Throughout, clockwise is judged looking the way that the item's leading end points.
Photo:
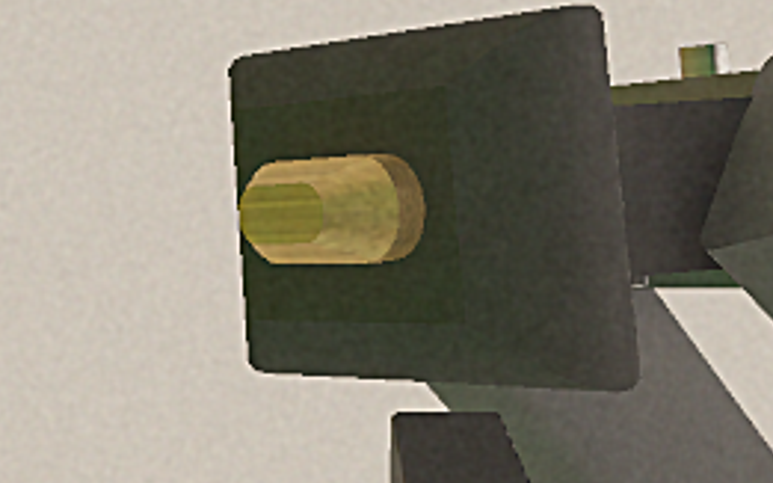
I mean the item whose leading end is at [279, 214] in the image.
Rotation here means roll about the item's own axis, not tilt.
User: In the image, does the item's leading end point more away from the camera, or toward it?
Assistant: toward

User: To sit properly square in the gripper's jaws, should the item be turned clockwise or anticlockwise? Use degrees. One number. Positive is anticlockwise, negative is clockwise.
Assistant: -10.5

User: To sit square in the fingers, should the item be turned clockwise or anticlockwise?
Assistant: clockwise
